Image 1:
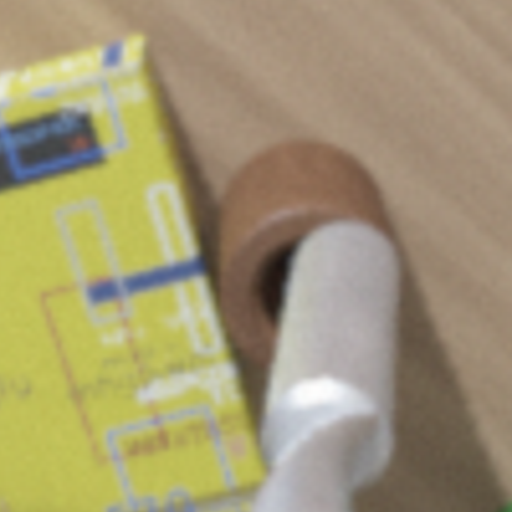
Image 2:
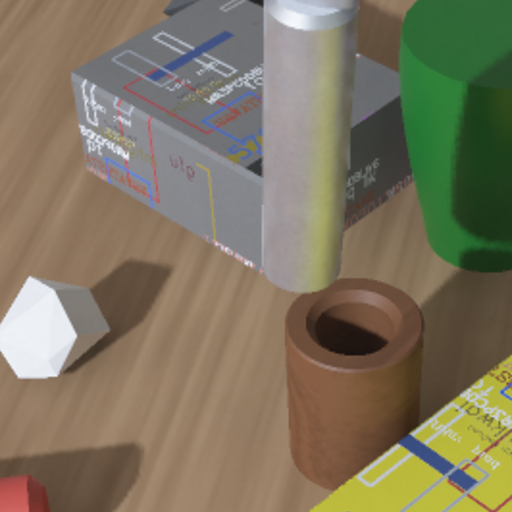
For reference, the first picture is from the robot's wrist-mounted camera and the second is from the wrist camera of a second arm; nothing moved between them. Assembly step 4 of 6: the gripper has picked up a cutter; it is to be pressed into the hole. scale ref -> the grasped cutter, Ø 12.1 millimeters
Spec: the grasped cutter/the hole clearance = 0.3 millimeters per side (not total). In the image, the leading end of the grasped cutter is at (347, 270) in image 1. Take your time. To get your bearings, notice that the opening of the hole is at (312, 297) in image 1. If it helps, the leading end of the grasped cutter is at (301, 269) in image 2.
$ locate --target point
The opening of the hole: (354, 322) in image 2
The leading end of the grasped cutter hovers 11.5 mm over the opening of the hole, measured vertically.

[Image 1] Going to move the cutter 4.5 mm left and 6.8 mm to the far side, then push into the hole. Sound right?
Not yet. Swing the cutter's back end 6° right, pivoting on its leading end. Then make that move, and guide it straight in.
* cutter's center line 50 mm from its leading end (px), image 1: (324, 456)
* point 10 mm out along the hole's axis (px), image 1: (316, 327)
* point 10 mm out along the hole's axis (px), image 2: (354, 273)
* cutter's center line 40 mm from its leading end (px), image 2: (310, 47)
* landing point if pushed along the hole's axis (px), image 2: (303, 325)
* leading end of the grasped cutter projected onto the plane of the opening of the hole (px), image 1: (341, 237)
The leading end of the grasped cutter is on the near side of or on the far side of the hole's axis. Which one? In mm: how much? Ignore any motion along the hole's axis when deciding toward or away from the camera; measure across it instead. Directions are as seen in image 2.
near side, 0.7 mm
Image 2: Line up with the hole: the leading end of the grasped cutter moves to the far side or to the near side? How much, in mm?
far side, 0.7 mm
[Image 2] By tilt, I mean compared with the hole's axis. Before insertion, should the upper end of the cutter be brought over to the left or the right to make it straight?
left
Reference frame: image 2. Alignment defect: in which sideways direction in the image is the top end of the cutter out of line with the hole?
Right
